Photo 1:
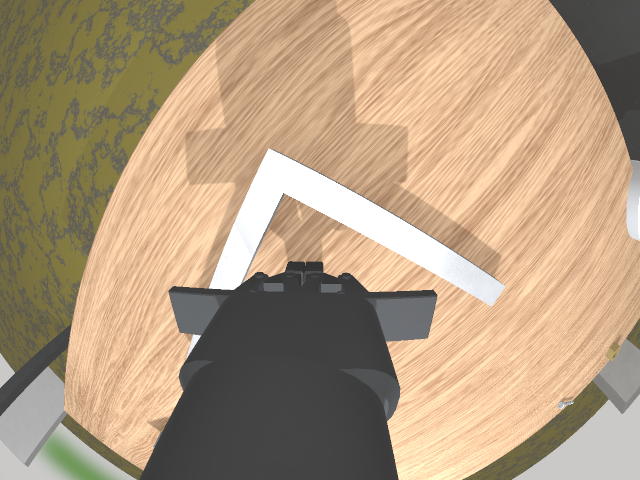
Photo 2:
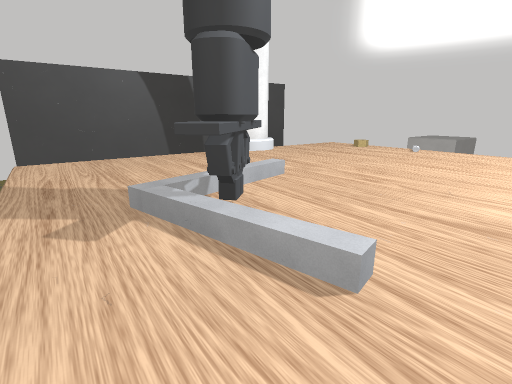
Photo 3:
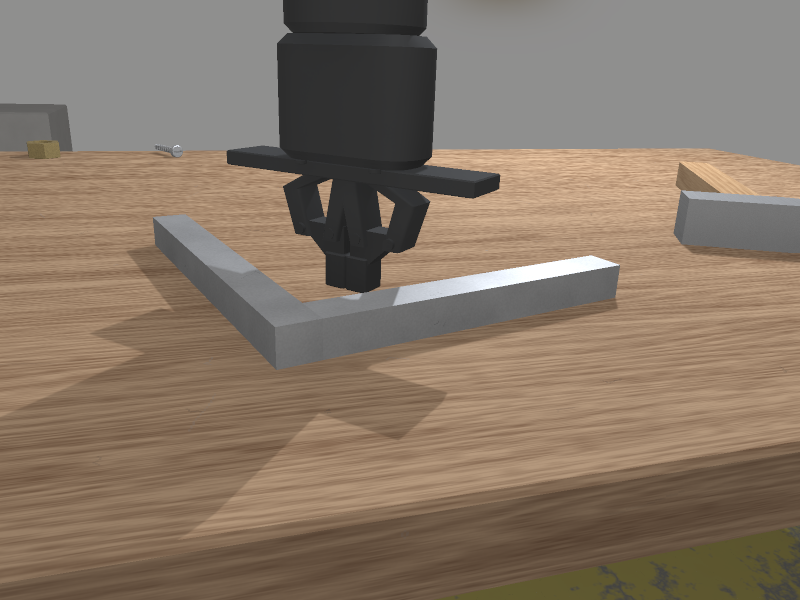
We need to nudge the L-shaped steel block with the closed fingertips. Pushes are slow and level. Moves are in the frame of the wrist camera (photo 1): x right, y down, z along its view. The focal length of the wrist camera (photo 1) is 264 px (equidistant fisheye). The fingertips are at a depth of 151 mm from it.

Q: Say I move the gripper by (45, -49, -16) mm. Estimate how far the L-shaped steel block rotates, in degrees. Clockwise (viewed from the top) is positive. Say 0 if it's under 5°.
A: 0

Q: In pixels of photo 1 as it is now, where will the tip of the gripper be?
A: (388, 181)
